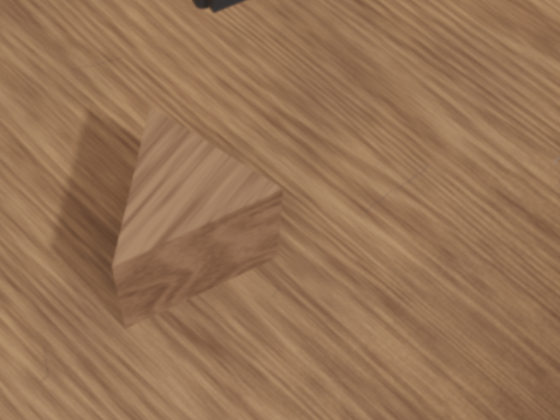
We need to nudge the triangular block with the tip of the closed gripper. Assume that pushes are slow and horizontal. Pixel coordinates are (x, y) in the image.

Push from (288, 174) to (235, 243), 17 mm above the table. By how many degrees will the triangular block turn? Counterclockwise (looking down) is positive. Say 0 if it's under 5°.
-39

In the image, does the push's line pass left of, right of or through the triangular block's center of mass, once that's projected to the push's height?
Right of it

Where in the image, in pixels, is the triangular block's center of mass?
(184, 221)

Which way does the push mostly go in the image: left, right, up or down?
down
